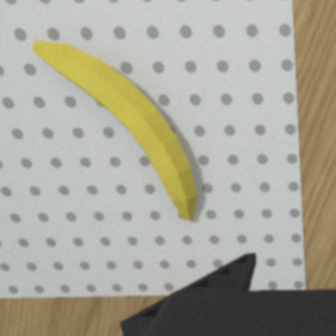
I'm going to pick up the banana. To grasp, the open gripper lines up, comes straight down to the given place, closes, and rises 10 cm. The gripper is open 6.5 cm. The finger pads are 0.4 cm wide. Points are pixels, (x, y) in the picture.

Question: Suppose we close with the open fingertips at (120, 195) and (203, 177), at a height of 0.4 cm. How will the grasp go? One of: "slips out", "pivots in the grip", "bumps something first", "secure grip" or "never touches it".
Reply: secure grip
